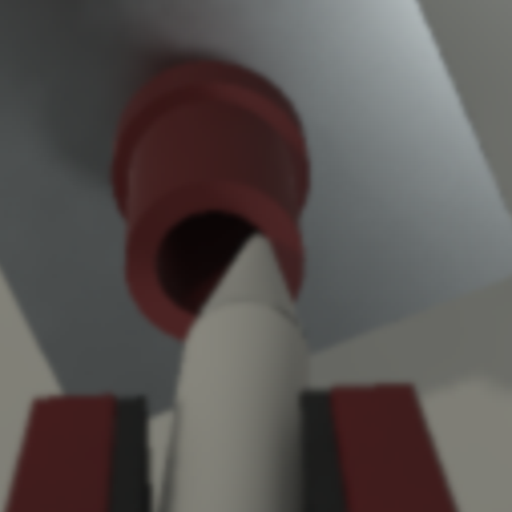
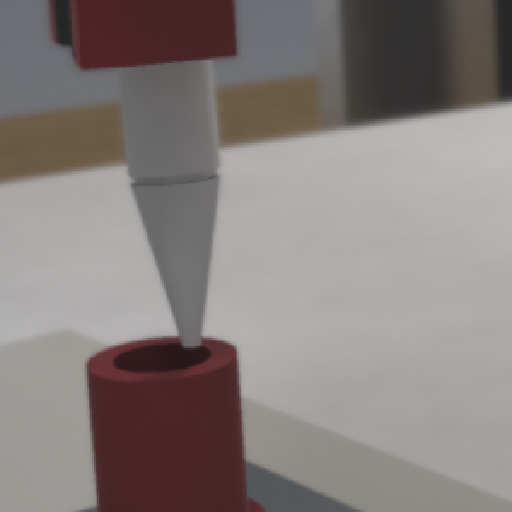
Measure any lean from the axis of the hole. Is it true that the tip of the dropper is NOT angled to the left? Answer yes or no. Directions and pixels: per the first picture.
yes
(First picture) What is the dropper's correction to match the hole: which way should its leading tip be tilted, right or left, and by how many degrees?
Left, 5 degrees
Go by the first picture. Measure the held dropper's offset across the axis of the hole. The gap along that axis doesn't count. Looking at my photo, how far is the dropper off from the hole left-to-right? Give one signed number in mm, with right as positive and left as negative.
+4 mm
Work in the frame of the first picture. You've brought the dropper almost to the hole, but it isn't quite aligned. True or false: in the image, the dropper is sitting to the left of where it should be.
False
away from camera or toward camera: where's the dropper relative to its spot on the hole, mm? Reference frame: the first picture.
toward camera, 3 mm
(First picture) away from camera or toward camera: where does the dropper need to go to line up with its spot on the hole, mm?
away from camera, 3 mm
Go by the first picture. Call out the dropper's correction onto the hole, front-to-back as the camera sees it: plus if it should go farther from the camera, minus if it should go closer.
+3 mm
